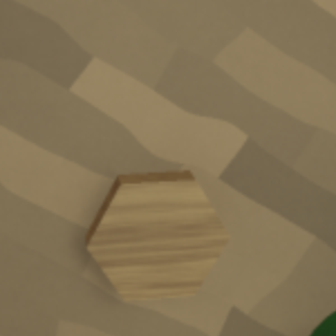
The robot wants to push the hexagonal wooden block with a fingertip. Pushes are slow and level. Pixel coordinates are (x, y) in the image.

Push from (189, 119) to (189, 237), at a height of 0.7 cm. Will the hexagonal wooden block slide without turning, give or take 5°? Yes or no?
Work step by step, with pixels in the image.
In the image, it goes mostly down.
The center of mass is at (157, 236).
The push's line passes right of the center of mass.
Pushing down, right of the center of mass, turns it clockwise.
Answer: No
